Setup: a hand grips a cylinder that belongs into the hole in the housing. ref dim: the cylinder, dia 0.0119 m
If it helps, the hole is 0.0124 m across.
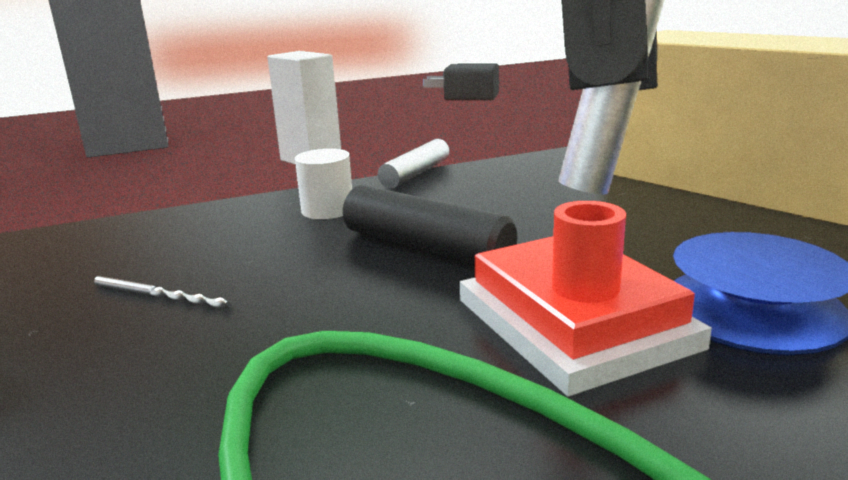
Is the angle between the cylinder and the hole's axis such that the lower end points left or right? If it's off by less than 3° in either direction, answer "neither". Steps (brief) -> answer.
Lower end at (583, 186)
20 mm back along its center line: (606, 103)
If it were straight, that would be at (587, 102)
The difference has a component of 19.6 px right
At about 4.53 px/mm, that's 19.6 / 4.53 = 4.3 mm
Its top leans asin(4.3 / 20) = 12° that way, so its lower end points left
Answer: left
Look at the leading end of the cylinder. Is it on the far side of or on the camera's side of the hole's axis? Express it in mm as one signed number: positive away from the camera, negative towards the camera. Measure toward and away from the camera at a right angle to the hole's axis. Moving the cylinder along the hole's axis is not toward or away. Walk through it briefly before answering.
Lower end at (583, 186), hole at (589, 212)
Gap along the axis ≈ 9.1 mm
Pushed straight in, it lands at (581, 222)
Its miss has a component of 10.1 px towards the camera
Scale that way ≈ 1.43 px/mm
Offset = 10.1 / 1.43 = 7.1 mm
Answer: -7.1
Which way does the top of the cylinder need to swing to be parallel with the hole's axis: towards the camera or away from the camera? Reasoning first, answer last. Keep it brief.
If it were straight, the cylinder would be seen about 72° from end-on
It's seen about 80° from end-on
Its top leans 80 - 72 = 8° away from the camera, so its lower end points towards the camera
Answer: towards
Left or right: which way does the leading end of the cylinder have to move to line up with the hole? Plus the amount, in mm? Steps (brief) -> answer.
Lower end at (583, 186), hole at (589, 212)
Gap along the axis ≈ 9.1 mm
Pushed straight in, it lands at (581, 222)
Its miss has a component of 7.8 px left
Scale that way ≈ 4.15 px/mm
Offset = 7.8 / 4.15 = 1.9 mm
Answer: right, 1.9 mm
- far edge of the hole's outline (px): (590, 204)
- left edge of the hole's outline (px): (564, 211)
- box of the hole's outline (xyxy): [564, 204, 615, 221]
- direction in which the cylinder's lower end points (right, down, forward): [-0.20, 0.93, 0.31]
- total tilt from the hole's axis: 15°
